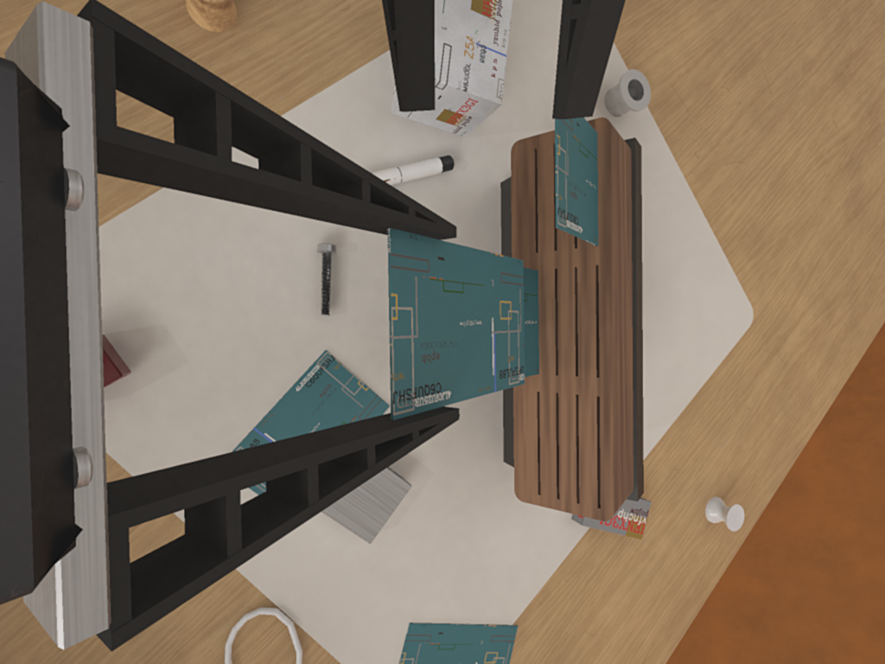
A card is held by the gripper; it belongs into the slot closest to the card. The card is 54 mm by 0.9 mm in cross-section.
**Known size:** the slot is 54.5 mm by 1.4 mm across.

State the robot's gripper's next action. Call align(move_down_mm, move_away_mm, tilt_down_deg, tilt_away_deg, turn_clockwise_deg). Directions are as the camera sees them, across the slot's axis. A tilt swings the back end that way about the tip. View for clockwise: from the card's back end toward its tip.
align(0.0, 0.2, 0, 0, 0)

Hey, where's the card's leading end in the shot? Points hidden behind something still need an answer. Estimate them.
(523, 322)

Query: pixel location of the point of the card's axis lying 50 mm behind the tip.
(460, 323)

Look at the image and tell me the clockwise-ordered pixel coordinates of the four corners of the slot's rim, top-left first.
(554, 270), (557, 270), (558, 373), (555, 373)

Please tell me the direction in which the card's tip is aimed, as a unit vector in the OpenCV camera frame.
[0.58, -0.02, 0.81]

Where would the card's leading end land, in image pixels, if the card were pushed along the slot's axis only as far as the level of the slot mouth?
(556, 322)

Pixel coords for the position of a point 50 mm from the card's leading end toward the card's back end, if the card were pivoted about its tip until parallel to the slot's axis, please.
(460, 322)

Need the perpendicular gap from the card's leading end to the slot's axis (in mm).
0.2 mm
